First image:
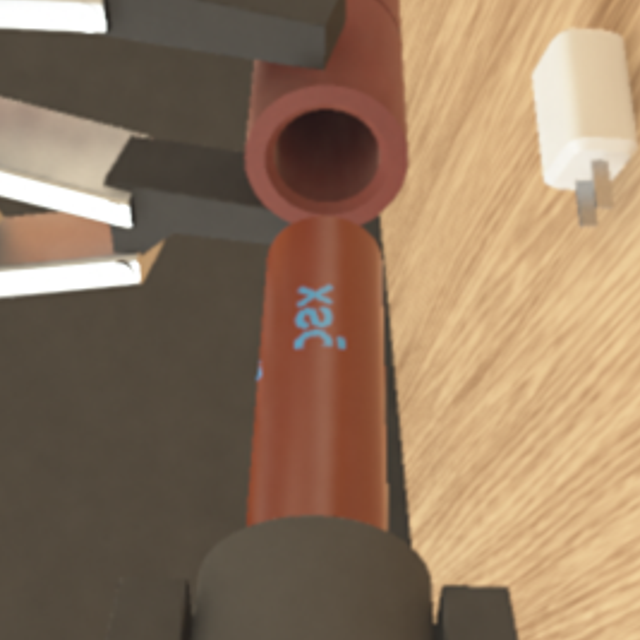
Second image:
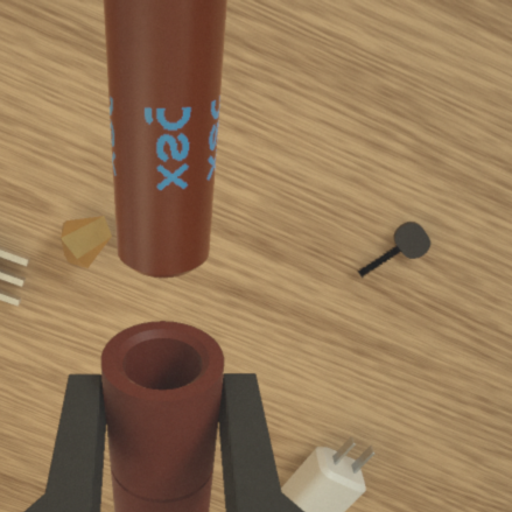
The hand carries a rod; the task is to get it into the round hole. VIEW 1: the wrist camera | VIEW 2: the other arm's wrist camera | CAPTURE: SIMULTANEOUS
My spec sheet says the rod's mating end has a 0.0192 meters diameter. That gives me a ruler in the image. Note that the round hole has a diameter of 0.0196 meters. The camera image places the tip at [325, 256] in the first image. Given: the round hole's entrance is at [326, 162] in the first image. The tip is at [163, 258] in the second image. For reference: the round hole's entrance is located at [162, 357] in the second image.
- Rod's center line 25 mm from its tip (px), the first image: [321, 359]
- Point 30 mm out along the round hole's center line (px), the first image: [324, 266]
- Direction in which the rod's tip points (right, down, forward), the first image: [0.01, -0.79, 0.61]
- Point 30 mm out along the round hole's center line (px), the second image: [163, 246]
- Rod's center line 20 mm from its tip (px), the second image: [164, 164]
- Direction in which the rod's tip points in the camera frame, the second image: [0.00, 0.76, 0.65]
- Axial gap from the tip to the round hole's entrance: 27.2 mm
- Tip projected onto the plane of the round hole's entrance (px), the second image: [162, 357]
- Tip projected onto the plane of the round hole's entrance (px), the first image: [326, 162]

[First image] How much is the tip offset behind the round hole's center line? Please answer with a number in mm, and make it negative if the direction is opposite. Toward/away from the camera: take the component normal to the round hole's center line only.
0.1
